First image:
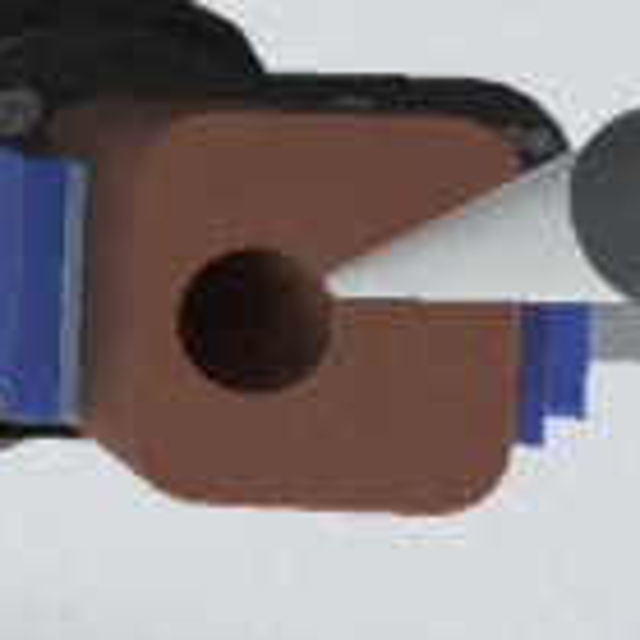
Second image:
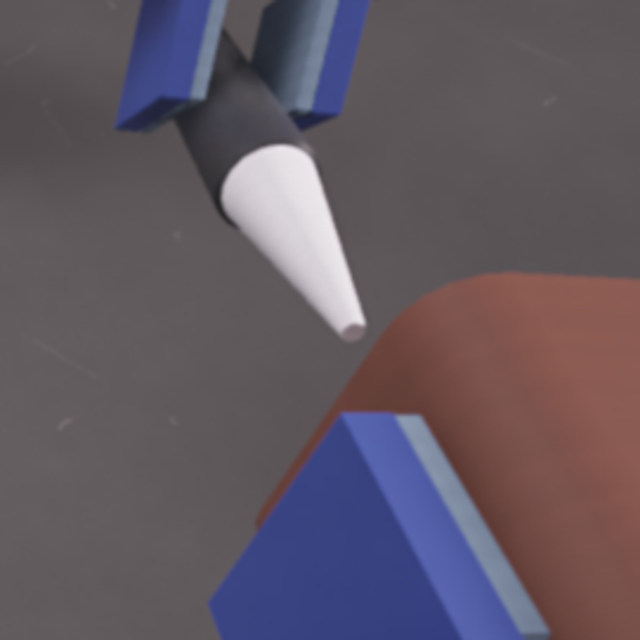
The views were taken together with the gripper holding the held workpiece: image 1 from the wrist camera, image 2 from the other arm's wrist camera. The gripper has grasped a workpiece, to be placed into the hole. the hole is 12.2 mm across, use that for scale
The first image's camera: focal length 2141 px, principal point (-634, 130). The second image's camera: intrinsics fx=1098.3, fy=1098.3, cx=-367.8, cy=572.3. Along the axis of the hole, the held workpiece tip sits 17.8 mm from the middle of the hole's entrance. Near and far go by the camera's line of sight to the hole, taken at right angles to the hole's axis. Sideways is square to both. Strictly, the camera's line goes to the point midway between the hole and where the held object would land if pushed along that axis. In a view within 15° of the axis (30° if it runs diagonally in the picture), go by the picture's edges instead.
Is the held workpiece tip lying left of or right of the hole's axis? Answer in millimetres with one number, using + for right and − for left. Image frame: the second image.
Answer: -2.7
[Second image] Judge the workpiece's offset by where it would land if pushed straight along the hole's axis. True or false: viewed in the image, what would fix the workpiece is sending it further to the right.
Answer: True
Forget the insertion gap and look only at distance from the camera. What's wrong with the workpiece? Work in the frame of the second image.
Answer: Too far from the camera.
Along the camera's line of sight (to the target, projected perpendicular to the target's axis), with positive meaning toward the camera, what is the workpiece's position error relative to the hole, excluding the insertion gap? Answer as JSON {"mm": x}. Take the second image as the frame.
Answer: {"mm": -4.3}
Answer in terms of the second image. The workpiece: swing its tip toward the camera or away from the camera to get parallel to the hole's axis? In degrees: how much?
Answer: Away, 14 deg
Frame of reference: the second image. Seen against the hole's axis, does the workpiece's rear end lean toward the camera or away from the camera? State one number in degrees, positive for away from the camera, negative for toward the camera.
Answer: 14
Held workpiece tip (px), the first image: (340, 282)
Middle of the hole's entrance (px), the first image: (254, 321)
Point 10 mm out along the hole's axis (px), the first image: (292, 336)
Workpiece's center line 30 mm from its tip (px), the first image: (575, 231)
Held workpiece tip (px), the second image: (353, 331)
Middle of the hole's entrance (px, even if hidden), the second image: (437, 421)
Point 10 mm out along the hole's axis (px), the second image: (398, 344)
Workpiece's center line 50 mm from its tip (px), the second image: (249, 156)
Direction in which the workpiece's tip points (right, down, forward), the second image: [-0.21, 0.63, -0.75]
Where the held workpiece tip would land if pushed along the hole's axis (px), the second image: (415, 462)
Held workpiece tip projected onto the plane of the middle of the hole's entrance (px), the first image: (268, 261)
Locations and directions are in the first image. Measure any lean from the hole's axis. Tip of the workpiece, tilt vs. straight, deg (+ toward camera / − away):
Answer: 4°
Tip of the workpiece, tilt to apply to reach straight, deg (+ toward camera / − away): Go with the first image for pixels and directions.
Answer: -4°
